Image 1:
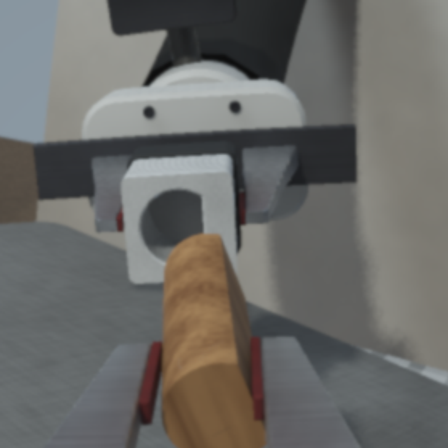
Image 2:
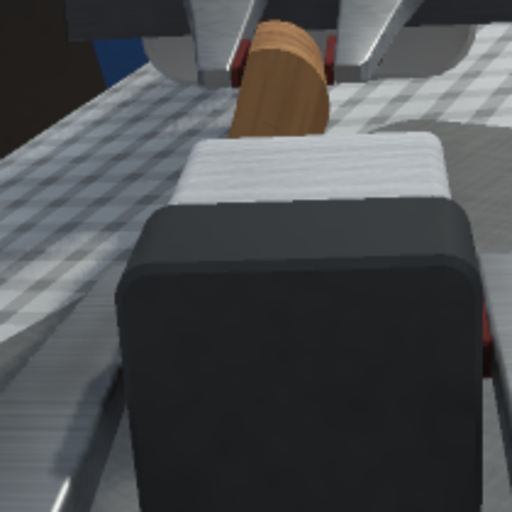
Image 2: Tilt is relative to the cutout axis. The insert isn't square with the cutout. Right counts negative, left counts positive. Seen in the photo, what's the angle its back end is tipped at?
1.8°

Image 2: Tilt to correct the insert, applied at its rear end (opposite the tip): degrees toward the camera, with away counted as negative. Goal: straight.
7.6°

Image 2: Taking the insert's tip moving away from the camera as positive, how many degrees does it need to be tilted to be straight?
7.6°

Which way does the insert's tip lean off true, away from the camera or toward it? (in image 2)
Toward

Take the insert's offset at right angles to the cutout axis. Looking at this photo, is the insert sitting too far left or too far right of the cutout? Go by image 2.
It's sitting too far left.

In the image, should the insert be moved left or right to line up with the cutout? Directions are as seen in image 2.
Right

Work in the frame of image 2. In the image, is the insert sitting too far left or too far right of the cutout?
Left

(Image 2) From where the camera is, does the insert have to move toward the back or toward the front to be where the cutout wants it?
back
